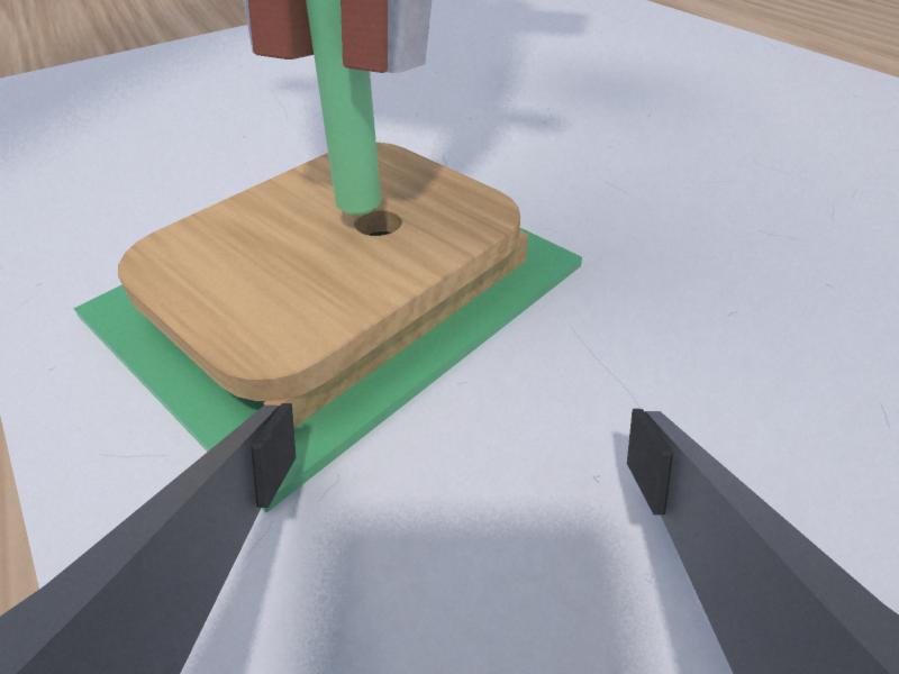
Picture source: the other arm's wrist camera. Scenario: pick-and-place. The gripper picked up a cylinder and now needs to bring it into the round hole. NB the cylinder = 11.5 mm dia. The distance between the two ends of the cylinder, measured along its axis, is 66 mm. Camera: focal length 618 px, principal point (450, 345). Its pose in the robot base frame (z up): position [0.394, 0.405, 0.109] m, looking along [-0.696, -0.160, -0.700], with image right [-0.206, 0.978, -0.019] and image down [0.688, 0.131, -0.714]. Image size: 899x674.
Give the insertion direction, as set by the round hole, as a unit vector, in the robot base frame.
[0.00, 0.00, -1.00]

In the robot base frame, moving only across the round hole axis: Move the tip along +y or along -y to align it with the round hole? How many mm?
3.9 mm +y

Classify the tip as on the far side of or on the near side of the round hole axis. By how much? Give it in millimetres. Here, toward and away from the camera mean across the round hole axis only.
0.6 mm to the near side

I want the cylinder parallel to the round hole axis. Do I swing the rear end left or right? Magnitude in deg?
1° left

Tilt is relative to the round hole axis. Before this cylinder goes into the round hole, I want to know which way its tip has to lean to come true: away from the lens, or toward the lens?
Away from the lens
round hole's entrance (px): (378, 222)
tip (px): (359, 207)
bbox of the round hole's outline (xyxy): [355, 209, 401, 235]
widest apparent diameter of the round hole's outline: 46 px
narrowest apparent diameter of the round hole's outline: 25 px
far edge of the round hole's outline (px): (376, 209)
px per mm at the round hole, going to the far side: 2.1
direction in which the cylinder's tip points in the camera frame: [0.00, 0.74, 0.68]
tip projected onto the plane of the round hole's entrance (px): (361, 225)
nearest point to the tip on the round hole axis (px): (376, 204)
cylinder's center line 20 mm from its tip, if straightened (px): (348, 131)
